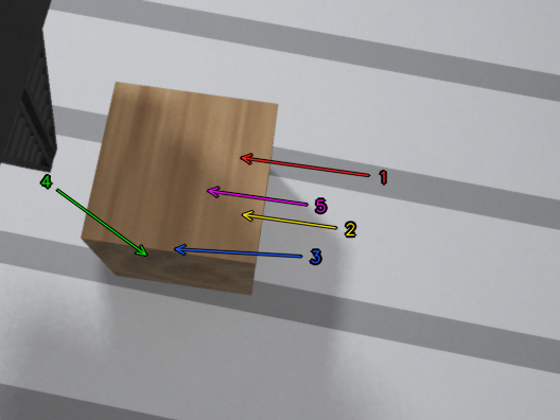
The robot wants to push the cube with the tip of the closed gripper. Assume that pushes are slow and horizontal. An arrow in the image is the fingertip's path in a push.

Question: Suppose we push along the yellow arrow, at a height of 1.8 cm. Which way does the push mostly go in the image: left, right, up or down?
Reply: left

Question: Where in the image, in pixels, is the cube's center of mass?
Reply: [189, 197]

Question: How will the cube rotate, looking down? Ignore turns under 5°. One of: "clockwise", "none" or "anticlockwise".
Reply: none
